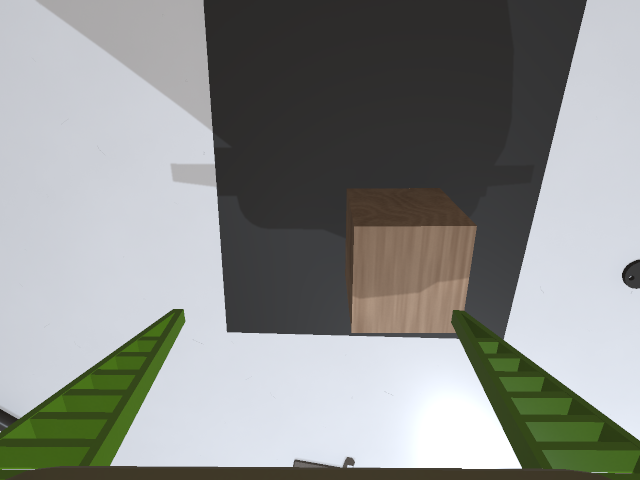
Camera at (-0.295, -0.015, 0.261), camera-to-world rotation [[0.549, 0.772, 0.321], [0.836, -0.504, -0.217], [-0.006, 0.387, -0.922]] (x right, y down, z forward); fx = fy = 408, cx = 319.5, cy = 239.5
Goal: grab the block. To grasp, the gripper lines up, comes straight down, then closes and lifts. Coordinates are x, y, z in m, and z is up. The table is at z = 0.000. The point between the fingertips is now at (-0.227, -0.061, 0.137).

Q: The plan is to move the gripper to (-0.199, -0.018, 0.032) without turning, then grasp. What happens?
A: It's held firmly, and lifts cleanly.

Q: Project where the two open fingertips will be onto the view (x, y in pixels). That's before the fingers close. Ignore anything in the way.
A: (325, 218) and (486, 218)

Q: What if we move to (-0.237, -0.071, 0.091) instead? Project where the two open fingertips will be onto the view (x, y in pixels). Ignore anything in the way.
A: (183, 254) and (392, 255)

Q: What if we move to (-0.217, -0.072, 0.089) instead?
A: (211, 284) and (410, 285)

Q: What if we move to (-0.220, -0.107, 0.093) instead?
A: (150, 319) and (346, 320)

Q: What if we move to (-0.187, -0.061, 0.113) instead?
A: (260, 350) and (477, 351)
